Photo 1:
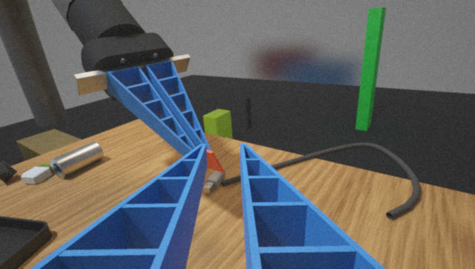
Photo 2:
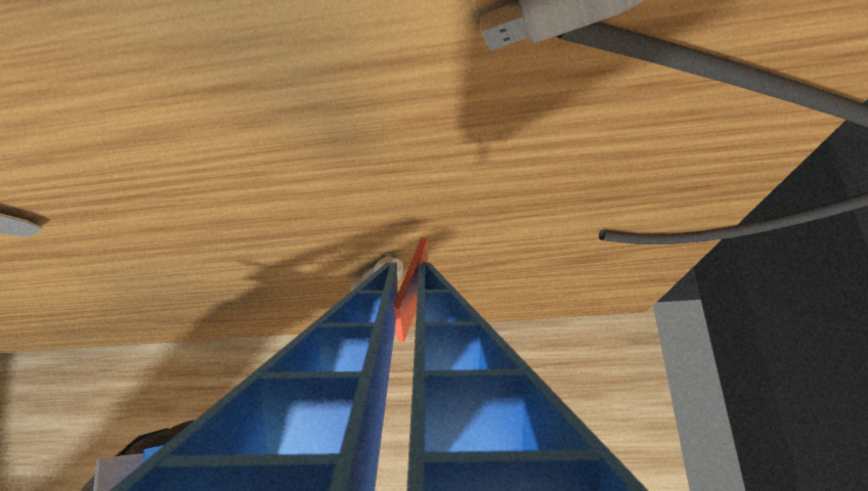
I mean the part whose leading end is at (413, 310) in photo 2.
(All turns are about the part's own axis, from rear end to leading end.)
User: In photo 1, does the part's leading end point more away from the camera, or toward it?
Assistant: Toward
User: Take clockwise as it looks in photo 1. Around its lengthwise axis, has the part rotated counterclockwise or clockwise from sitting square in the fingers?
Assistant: Counterclockwise
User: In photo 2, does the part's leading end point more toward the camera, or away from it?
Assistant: Away
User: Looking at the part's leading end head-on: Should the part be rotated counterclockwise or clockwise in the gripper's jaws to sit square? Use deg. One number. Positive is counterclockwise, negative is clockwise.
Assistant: -20
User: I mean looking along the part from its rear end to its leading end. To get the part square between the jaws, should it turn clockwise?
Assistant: No
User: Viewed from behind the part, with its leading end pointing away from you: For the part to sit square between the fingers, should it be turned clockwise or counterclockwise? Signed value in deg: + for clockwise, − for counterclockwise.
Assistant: -20
